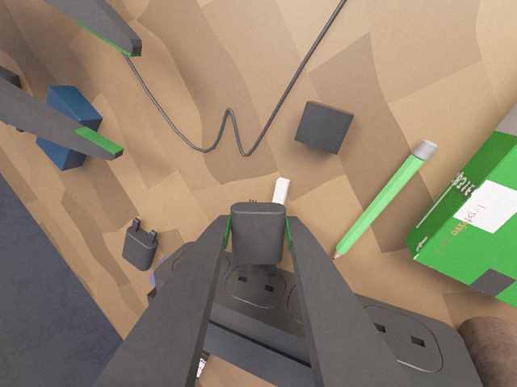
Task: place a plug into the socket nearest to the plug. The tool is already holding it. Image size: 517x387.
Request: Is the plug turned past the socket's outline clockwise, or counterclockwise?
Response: counterclockwise
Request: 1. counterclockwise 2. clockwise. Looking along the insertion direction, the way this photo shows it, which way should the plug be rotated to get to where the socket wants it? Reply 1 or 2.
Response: 2
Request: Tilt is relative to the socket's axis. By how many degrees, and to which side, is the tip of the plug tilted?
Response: 3° to the right
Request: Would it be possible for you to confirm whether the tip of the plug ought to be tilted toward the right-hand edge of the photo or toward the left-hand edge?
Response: It ought to be tilted toward the left-hand edge.
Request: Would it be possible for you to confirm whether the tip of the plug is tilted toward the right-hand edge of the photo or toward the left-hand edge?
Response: It is tilted toward the right-hand edge.
